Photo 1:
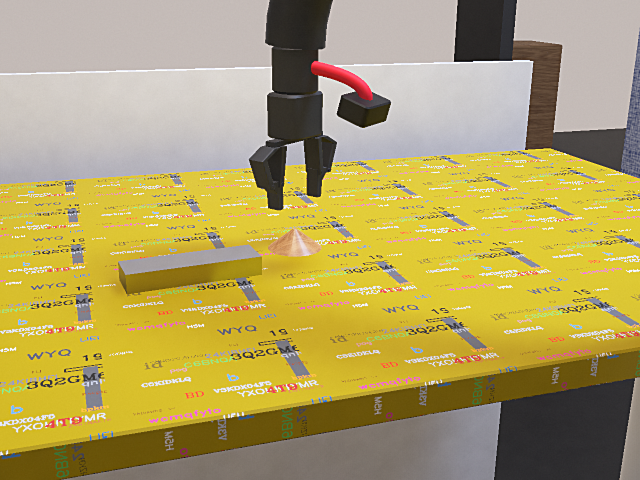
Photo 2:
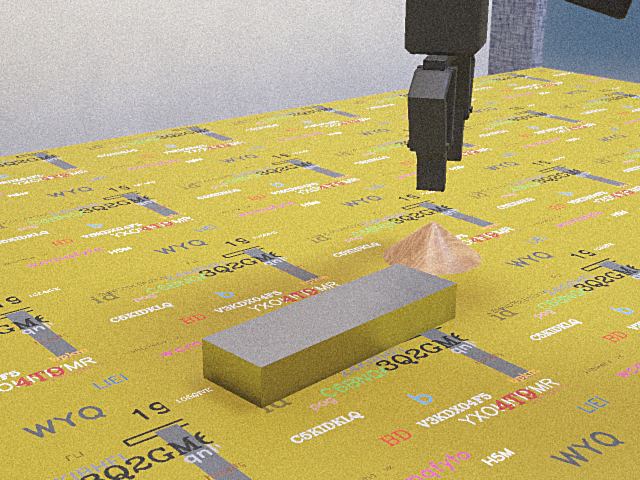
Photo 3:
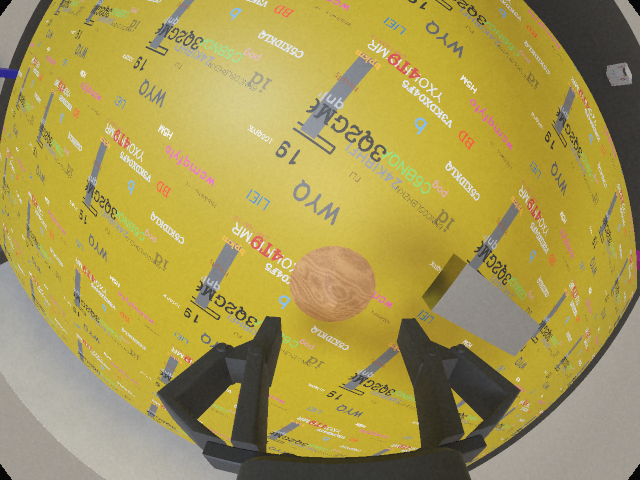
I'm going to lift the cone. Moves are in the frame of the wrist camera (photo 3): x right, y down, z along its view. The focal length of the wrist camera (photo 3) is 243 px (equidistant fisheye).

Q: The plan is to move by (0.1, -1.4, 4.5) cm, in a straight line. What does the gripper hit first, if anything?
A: Nothing
